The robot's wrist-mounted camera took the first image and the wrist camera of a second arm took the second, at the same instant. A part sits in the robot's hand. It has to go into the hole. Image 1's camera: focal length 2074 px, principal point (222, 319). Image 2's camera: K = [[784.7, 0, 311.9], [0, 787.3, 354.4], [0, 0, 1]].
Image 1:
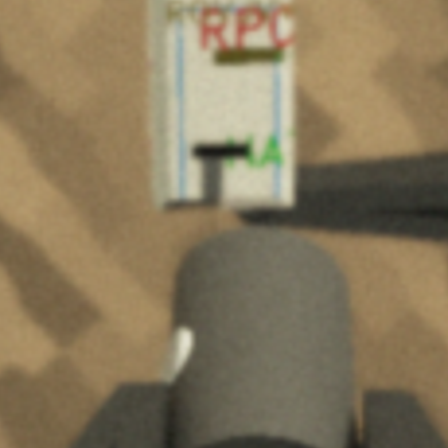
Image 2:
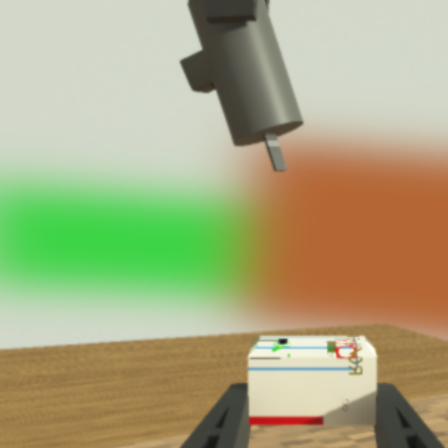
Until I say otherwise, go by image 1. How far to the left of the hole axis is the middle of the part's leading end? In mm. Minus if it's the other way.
-2
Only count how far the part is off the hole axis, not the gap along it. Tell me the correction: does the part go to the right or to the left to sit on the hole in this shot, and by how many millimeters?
To the left, 2 millimeters
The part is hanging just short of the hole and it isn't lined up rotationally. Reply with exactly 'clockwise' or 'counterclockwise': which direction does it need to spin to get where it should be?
counterclockwise
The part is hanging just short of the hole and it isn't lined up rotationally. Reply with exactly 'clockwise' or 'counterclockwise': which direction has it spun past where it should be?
clockwise
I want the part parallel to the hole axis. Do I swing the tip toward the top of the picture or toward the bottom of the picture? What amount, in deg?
18° down
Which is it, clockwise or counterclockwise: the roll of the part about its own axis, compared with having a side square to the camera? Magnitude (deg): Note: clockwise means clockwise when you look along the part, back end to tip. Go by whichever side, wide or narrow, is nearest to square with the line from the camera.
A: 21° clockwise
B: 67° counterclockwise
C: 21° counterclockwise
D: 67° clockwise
A
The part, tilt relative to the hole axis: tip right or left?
right
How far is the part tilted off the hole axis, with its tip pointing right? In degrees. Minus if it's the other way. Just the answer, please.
4
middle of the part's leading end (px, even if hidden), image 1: (261, 245)
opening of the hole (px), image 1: (221, 151)
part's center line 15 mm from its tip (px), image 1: (261, 347)
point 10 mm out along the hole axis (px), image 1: (227, 175)
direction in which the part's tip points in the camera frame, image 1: [0.01, -0.60, 0.80]
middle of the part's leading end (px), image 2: (280, 170)
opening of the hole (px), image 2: (283, 341)
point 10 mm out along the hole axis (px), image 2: (282, 293)
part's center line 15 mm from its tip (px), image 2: (256, 96)
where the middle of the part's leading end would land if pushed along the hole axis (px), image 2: (282, 342)
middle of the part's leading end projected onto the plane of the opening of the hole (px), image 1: (236, 151)
